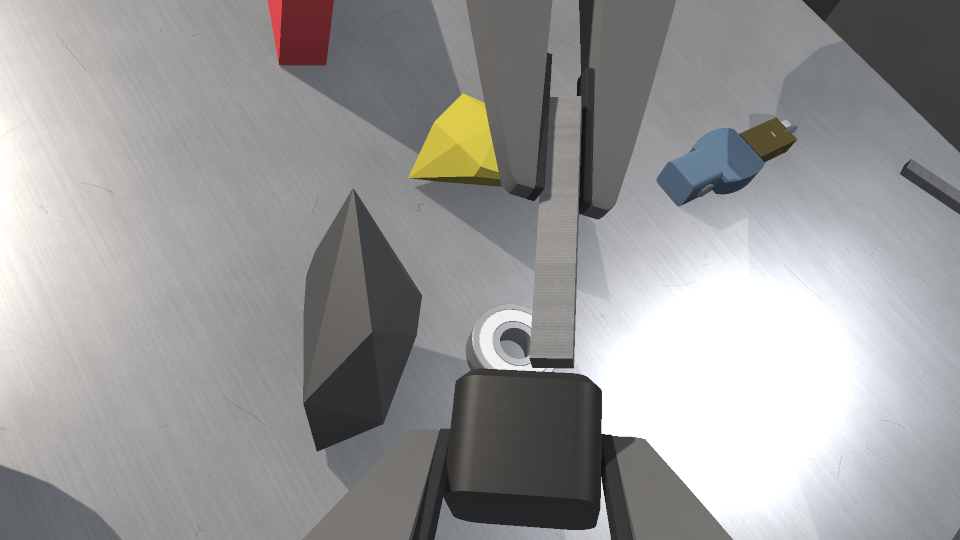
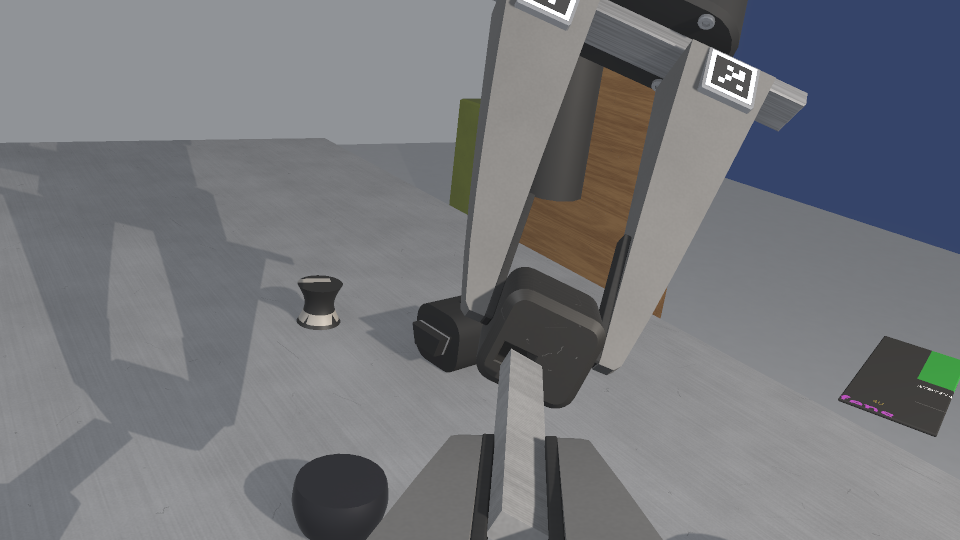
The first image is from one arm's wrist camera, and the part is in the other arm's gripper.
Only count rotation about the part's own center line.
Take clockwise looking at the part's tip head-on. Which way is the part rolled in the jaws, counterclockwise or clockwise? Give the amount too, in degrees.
30° counterclockwise
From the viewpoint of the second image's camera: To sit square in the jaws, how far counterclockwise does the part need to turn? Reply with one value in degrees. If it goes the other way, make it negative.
30
